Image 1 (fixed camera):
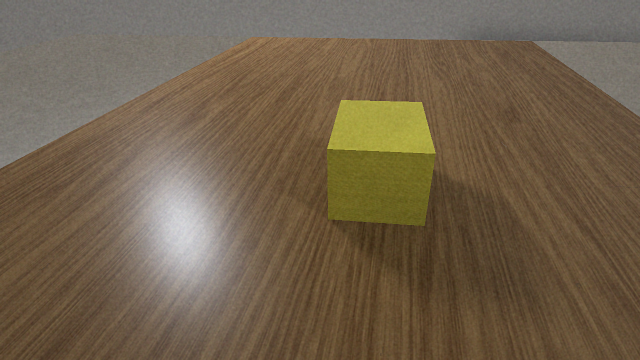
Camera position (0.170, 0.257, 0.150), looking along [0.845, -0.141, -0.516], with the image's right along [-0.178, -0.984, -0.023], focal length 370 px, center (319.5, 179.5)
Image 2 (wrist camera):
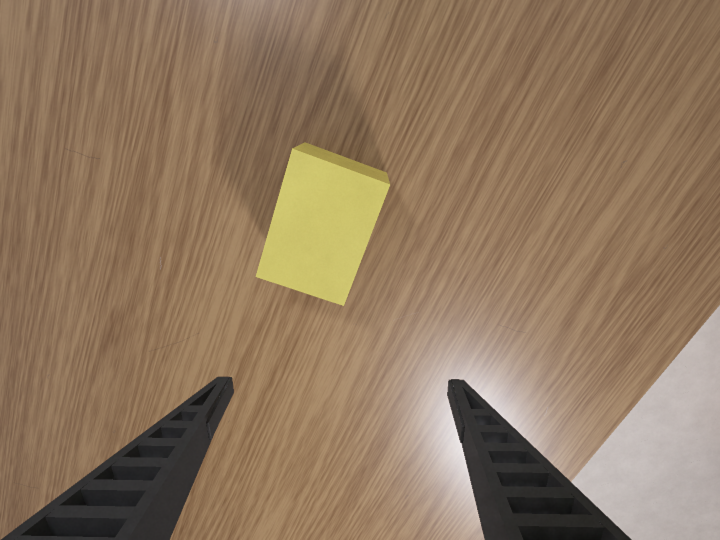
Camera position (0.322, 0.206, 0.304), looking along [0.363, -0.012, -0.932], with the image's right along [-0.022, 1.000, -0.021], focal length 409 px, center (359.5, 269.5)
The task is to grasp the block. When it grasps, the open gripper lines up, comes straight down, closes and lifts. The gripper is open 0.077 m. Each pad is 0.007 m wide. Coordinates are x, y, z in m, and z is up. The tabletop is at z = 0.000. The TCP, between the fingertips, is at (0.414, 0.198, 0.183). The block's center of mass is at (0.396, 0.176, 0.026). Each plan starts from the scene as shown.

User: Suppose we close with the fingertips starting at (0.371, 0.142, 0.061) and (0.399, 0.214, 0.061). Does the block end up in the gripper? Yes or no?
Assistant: No

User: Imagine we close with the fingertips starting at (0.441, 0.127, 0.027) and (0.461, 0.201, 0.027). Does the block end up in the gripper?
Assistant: No.

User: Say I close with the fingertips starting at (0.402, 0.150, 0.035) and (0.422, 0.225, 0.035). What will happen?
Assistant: A finger hits the block on the way in.

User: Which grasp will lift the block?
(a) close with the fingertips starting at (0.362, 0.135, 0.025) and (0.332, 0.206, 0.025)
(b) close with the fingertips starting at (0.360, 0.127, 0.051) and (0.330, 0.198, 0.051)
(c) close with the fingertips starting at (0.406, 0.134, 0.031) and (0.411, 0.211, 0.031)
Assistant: (c)

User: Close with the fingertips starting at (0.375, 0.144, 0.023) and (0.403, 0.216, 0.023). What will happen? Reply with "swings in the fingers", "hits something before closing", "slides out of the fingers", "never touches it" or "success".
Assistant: success

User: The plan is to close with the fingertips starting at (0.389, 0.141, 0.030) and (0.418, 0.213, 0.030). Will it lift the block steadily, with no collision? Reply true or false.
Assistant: true

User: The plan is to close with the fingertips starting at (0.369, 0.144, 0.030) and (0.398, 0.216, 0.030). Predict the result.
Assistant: It's held firmly, and lifts cleanly.

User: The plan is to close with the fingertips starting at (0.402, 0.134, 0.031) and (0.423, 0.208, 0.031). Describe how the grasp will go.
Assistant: It's held firmly, and lifts cleanly.

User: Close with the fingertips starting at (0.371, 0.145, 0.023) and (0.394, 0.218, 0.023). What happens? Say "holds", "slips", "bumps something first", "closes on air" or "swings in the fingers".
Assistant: holds

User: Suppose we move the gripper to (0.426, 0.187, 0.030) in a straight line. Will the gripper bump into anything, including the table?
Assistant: Yes.
